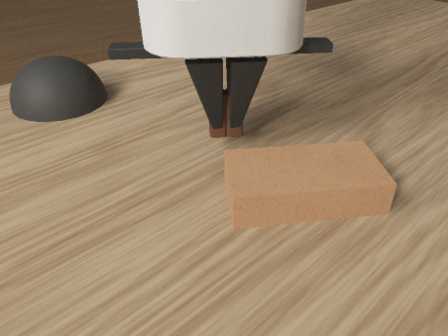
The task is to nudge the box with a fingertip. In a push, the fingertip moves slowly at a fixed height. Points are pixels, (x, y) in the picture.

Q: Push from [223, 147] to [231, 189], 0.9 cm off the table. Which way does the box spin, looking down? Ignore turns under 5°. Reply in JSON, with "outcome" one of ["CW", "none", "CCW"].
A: {"outcome": "CCW"}

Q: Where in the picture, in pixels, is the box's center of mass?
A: [303, 181]

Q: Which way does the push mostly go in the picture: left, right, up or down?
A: down
